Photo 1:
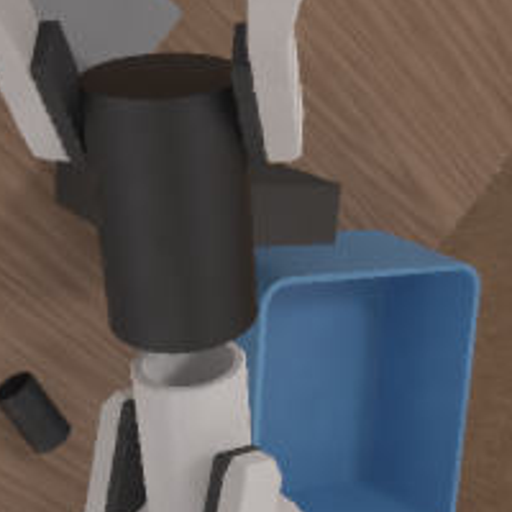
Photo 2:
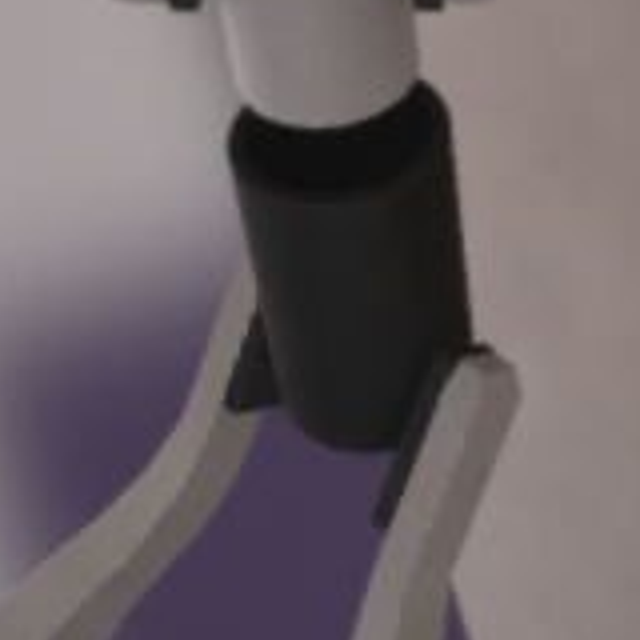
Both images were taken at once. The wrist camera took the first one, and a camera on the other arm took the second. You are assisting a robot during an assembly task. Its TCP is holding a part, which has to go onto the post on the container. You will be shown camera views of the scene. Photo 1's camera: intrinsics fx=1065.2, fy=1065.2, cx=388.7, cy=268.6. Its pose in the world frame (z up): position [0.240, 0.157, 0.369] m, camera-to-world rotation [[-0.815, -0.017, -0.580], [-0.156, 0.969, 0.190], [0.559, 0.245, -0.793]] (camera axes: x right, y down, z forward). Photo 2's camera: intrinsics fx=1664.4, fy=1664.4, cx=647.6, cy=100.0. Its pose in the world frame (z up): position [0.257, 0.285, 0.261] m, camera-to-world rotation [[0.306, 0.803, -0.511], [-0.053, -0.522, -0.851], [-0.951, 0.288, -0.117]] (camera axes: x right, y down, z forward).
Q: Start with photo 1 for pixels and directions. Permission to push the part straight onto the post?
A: Yes. It's lined up and straight, so push it straight on.
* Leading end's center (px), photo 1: x=184, y=317
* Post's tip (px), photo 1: x=188, y=361
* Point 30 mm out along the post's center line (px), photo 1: x=163, y=92
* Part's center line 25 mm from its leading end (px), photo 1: x=163, y=88
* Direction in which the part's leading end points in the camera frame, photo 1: [-0.01, 0.89, 0.45]
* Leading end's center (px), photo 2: x=339, y=129
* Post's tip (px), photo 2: x=329, y=69
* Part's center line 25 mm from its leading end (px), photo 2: x=377, y=363
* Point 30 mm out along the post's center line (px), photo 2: x=376, y=360
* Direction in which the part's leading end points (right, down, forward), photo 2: [0.00, -0.76, -0.66]
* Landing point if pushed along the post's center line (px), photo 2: x=329, y=69
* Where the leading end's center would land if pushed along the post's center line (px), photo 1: x=188, y=361
